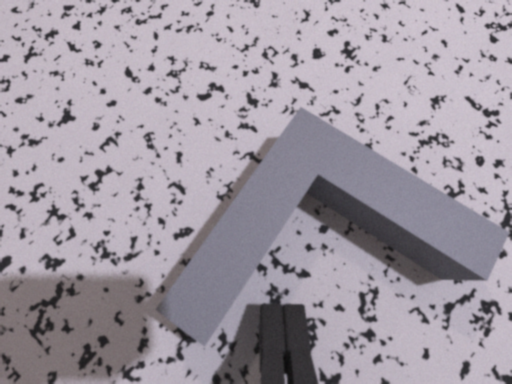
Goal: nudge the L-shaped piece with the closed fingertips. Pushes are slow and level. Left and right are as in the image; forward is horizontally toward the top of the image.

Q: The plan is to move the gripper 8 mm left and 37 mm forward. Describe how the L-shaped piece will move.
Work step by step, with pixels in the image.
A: The push goes from (281, 316) to (258, 218).
In the image, it goes mostly up.
The center of mass is at (316, 216). Projected to the push's height, it's at (313, 219).
The push's line passes left of the center of mass.
Pushing up, left of the center of mass, turns it clockwise.
Answer: It slides, and turns clockwise by about 20° (seen from above).

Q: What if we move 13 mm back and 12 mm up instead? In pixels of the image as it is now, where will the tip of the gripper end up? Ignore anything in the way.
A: (285, 362)

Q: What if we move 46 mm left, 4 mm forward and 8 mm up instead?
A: (150, 306)

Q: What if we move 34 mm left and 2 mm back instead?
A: (188, 322)

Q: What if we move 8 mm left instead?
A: (259, 316)

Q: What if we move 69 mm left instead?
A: (94, 316)
